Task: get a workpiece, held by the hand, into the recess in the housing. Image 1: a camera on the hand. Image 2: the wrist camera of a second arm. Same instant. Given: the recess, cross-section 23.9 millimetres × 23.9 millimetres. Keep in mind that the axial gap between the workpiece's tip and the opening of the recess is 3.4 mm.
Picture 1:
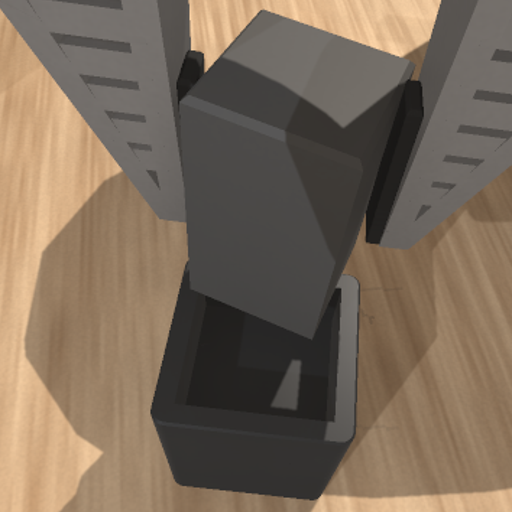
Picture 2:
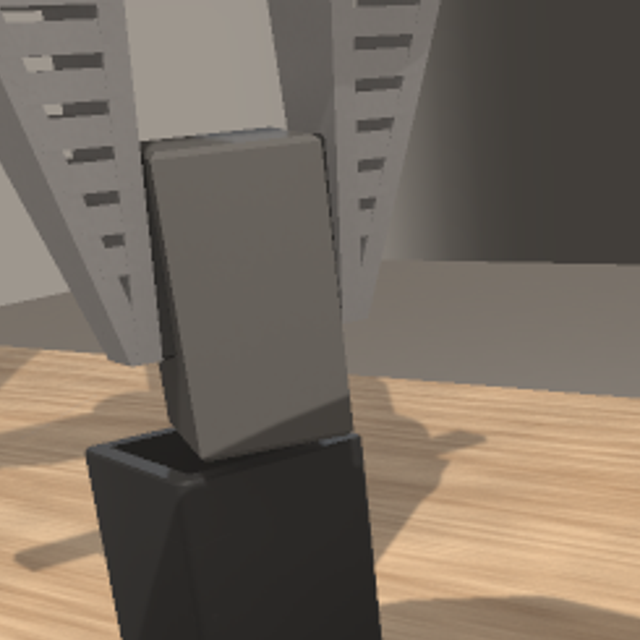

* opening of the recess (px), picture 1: (264, 341)
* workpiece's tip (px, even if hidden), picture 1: (276, 268)
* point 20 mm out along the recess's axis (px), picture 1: (271, 271)
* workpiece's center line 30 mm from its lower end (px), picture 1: (299, 126)
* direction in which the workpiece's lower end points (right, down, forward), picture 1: [-0.12, 0.56, 0.82]
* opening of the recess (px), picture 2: (221, 441)
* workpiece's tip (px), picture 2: (259, 430)
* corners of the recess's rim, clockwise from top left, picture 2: (109, 446), (248, 413), (335, 436), (189, 474)
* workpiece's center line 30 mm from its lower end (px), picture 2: (225, 199)
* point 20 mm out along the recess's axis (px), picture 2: (199, 299)
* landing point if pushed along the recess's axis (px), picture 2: (262, 455)
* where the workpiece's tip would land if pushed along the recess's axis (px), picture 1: (275, 279)
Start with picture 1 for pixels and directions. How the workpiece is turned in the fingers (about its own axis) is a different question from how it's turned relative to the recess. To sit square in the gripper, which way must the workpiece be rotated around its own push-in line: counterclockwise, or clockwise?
It must be rotated counterclockwise, by 17 degrees.
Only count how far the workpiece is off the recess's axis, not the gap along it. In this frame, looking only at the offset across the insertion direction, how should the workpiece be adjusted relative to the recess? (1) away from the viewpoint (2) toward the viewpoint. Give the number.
2
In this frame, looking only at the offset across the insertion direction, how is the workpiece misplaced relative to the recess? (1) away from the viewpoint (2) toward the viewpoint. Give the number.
1
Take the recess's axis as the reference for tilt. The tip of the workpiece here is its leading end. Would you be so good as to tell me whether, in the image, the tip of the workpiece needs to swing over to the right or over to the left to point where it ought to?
It needs to swing 2° over to the right.
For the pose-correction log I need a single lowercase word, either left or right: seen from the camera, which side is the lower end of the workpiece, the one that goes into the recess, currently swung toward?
left
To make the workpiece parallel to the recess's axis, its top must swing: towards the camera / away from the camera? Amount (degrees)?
towards, 1°
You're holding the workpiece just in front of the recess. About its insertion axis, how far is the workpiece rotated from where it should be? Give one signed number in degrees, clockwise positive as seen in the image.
+17°
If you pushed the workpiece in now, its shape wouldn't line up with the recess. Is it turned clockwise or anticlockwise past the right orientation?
It's turned clockwise past it.
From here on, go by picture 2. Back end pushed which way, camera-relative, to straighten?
Away from the camera.
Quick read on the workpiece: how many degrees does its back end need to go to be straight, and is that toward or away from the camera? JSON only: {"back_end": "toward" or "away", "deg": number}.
{"back_end": "away", "deg": 2}
